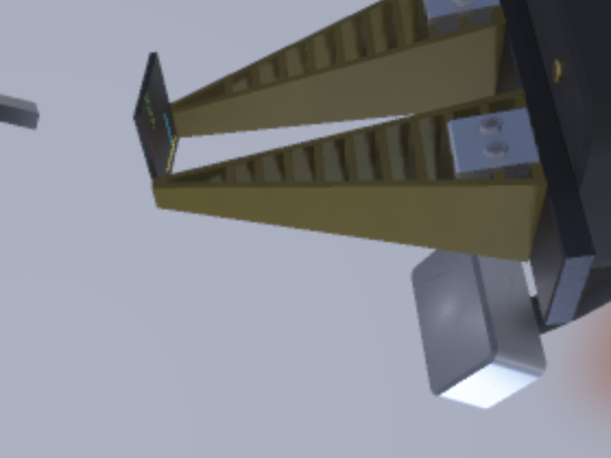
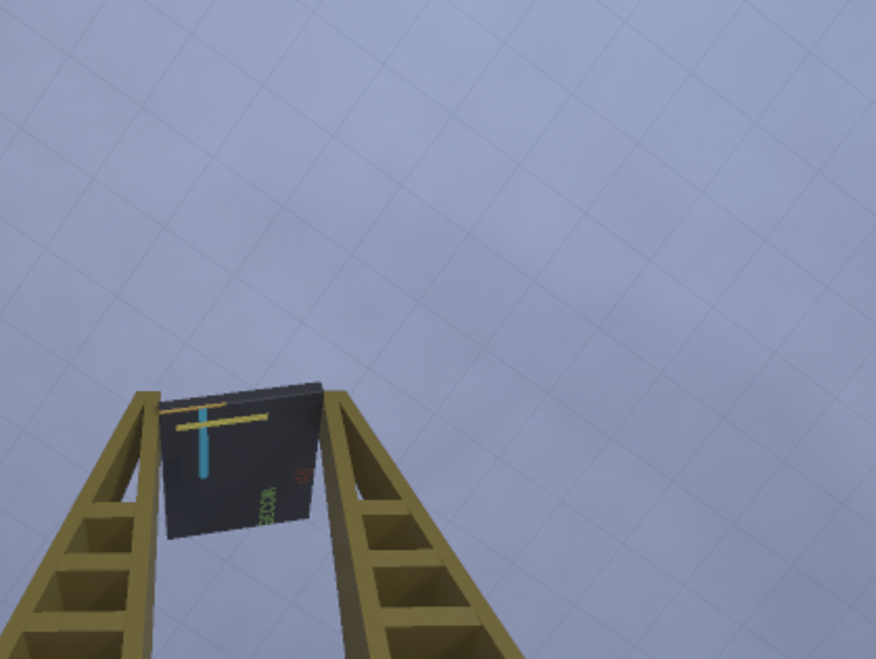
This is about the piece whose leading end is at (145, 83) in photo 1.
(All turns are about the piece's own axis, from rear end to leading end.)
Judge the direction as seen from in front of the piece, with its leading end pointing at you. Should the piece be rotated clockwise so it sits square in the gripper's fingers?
no
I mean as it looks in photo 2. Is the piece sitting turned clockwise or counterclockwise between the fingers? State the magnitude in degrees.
counterclockwise, 9°
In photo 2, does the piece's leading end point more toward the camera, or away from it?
away
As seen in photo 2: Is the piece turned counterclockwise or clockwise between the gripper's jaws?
counterclockwise
